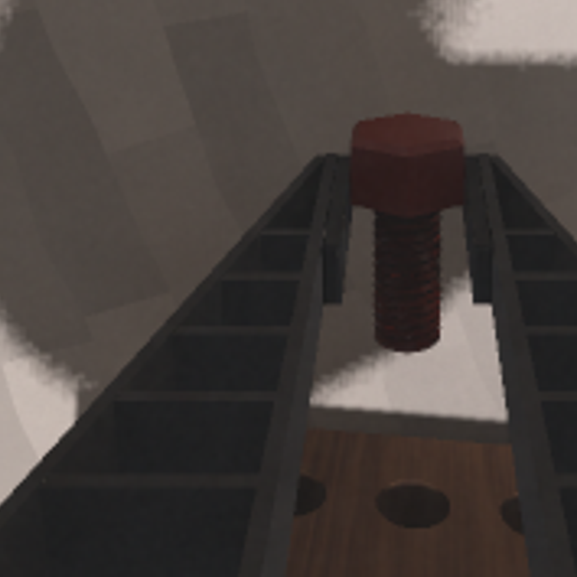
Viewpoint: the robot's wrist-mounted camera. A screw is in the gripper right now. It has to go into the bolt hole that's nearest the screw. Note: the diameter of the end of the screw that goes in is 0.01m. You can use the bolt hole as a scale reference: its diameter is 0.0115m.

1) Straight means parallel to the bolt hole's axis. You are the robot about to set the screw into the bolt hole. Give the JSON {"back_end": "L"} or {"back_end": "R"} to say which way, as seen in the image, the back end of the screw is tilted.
{"back_end": "L"}
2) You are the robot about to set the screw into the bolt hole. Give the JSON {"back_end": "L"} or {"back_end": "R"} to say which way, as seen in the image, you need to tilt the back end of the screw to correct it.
{"back_end": "R"}
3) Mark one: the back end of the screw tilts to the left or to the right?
left
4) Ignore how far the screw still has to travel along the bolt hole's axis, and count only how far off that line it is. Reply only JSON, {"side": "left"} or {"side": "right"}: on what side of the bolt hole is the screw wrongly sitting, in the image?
{"side": "left"}
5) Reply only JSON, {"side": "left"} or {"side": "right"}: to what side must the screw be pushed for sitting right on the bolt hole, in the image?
{"side": "right"}
